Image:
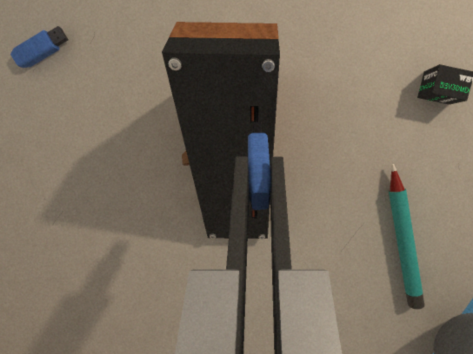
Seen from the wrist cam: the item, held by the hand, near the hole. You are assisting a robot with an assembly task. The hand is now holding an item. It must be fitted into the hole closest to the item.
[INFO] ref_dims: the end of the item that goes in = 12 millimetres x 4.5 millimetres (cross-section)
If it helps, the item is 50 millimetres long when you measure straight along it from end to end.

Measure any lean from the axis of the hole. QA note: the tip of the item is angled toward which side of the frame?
Left
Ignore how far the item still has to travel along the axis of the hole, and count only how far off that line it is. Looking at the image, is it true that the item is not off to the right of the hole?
No
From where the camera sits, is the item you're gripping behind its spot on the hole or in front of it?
Behind
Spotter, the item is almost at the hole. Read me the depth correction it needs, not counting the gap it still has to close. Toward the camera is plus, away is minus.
+3.2 mm
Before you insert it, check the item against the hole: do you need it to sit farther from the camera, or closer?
Closer
